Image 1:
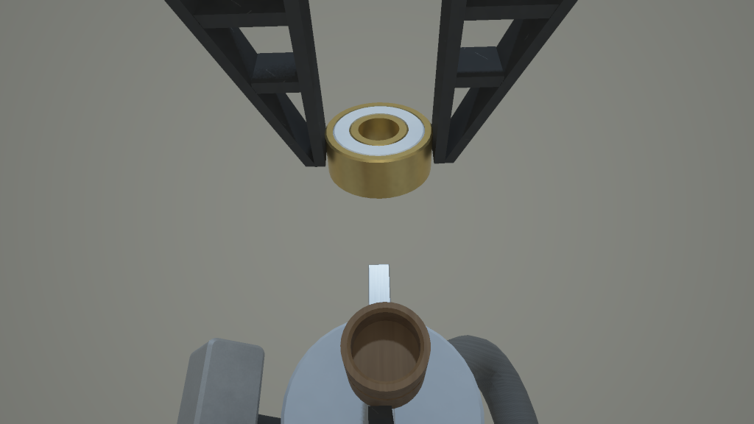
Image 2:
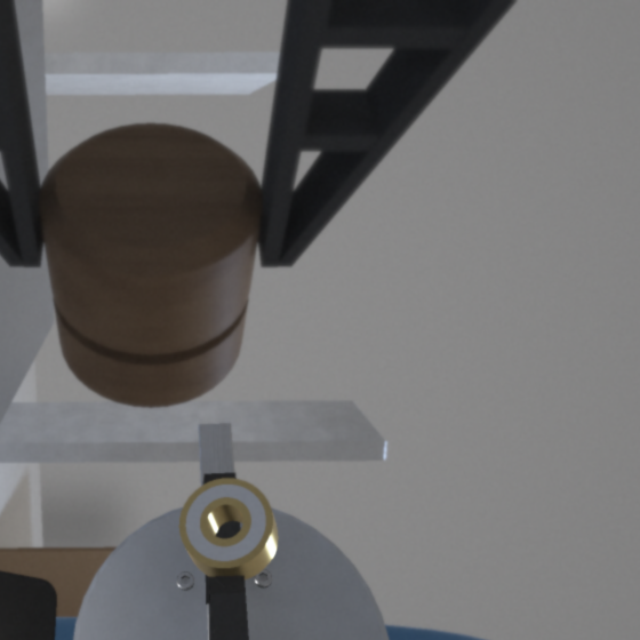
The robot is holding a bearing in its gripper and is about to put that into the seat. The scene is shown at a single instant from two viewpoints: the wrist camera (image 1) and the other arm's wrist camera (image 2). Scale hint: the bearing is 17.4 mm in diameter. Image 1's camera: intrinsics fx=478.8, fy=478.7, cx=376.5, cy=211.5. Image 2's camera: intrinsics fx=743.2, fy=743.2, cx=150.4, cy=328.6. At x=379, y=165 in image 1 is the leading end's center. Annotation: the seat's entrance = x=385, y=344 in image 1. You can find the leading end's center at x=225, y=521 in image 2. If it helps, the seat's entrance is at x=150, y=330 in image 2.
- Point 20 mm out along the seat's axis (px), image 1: x=384, y=315
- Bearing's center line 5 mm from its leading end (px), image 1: x=379, y=140
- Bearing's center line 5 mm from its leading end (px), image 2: x=230, y=532
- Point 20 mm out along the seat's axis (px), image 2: x=150, y=416
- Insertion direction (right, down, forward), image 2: [0.00, -0.63, -0.78]
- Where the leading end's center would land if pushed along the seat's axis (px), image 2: x=259, y=332
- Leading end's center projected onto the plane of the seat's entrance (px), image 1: x=383, y=294
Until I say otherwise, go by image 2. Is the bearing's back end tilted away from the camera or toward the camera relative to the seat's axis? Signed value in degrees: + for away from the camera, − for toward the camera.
+2
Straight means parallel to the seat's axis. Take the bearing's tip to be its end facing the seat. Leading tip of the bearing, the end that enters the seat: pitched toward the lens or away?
Toward the lens
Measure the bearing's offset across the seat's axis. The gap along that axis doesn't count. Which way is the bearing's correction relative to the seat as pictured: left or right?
Left
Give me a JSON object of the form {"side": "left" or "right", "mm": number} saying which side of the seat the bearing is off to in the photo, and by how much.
{"side": "right", "mm": 13.6}
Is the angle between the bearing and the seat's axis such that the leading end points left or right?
Left
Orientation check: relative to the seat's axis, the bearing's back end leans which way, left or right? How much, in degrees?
Right, 15°
